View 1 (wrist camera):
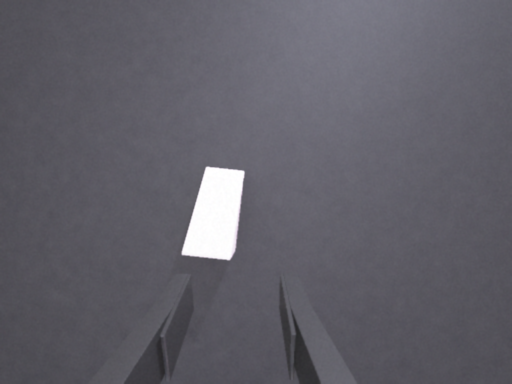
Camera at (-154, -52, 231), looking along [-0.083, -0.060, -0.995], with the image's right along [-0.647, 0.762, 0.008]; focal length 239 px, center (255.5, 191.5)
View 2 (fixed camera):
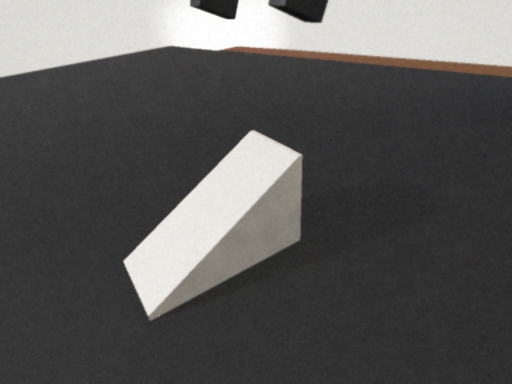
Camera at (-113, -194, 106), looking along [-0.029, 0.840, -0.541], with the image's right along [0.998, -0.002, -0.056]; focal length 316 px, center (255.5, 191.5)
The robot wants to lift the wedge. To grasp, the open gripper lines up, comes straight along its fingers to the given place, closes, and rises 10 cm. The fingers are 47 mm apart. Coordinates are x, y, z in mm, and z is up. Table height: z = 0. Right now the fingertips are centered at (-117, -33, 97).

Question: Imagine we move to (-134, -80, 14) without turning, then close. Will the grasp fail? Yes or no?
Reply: No

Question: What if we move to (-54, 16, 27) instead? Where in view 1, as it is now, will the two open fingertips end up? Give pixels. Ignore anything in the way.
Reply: (208, 368) and (267, 368)

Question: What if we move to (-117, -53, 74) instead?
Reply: (179, 260) and (252, 259)
